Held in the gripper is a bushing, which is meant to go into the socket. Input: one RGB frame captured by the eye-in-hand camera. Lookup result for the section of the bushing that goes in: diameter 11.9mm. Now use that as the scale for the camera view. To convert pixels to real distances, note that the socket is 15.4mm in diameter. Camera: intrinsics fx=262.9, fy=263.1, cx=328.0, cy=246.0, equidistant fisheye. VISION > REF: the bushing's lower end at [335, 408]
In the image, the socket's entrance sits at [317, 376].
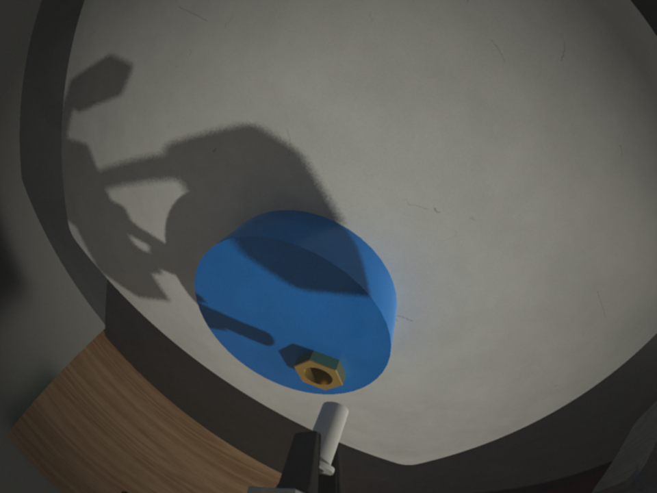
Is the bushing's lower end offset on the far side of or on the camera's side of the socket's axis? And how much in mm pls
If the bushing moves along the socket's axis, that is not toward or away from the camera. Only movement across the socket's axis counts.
Camera's side, 8.6 mm

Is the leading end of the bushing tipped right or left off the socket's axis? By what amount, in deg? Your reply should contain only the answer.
Right, 1.1°

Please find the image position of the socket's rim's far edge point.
[316, 383]

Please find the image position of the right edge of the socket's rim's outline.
[332, 381]

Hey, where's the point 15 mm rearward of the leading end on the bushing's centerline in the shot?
[325, 437]

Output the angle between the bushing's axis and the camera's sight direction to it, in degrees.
62.9°

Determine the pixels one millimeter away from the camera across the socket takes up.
1.0

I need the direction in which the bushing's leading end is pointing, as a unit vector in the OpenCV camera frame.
[0.30, -0.43, 0.85]

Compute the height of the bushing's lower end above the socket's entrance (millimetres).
18.4 mm

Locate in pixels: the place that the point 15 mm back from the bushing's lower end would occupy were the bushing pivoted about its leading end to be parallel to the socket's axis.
[325, 437]

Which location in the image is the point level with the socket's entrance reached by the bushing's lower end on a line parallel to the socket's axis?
[345, 376]

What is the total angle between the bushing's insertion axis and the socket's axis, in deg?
2.1°
